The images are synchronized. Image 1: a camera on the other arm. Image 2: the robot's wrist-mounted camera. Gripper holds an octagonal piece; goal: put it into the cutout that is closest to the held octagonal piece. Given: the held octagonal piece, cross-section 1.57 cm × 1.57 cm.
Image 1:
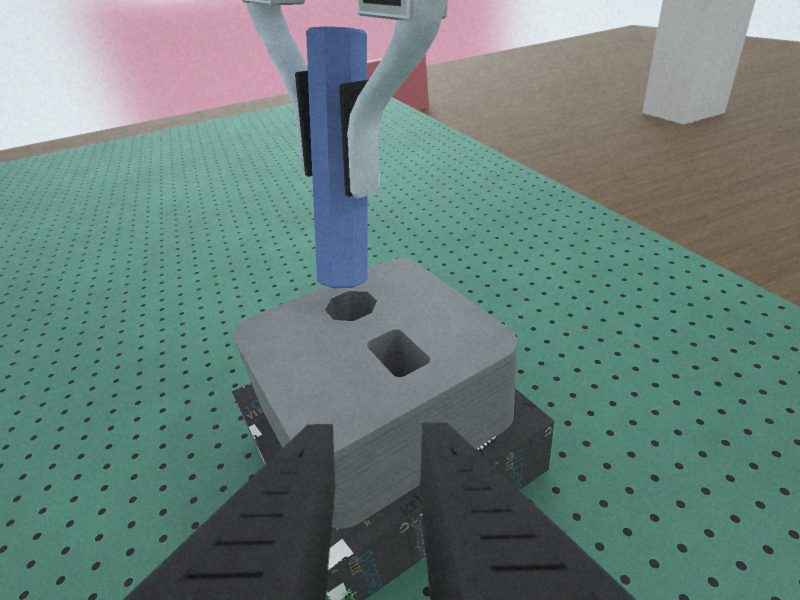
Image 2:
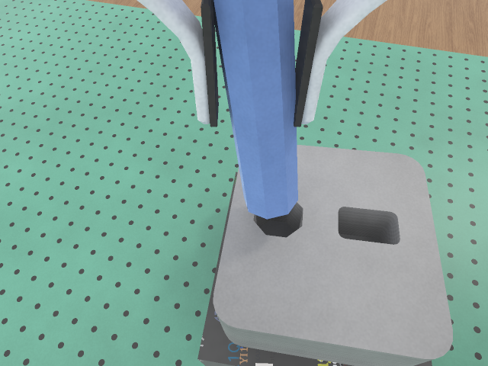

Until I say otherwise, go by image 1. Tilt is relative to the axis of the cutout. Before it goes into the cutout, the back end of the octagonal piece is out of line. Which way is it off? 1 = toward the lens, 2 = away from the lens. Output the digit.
2

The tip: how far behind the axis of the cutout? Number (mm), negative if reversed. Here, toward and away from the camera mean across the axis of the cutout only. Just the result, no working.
2.5

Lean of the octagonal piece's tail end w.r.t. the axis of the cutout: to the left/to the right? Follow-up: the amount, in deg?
Right, 10°

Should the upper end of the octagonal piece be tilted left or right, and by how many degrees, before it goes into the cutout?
Left, 10 degrees
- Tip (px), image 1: (342, 280)
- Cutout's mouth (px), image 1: (351, 305)
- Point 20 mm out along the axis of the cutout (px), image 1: (340, 252)
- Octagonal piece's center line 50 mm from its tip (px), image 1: (338, 113)
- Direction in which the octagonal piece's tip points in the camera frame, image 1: [-0.03, 0.92, 0.39]
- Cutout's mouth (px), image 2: (278, 214)
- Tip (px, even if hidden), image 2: (270, 200)
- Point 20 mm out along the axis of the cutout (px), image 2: (281, 180)
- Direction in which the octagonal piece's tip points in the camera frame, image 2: [0.13, 0.74, 0.65]
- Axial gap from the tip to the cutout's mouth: 8.7 mm
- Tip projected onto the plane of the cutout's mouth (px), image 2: (270, 214)
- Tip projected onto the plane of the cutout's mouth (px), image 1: (346, 301)

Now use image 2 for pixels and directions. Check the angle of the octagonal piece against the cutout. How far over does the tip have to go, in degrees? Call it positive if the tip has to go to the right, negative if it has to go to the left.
-6°

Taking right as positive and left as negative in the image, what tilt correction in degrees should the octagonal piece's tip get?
-6°
